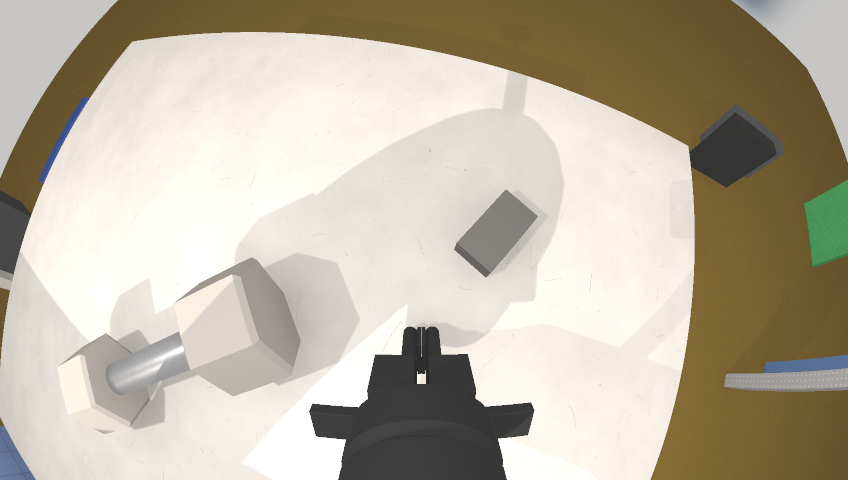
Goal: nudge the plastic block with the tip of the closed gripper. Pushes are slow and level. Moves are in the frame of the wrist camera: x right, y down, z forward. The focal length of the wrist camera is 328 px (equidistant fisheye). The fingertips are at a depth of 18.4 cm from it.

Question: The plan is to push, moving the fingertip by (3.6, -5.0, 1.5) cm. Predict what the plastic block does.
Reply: It slides along with almost no turn.

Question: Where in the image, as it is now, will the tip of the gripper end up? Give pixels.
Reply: (480, 254)

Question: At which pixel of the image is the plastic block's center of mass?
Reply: (496, 233)

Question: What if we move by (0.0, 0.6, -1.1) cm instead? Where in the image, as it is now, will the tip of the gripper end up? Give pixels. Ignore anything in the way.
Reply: (421, 357)

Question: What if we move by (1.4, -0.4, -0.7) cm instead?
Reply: (445, 337)
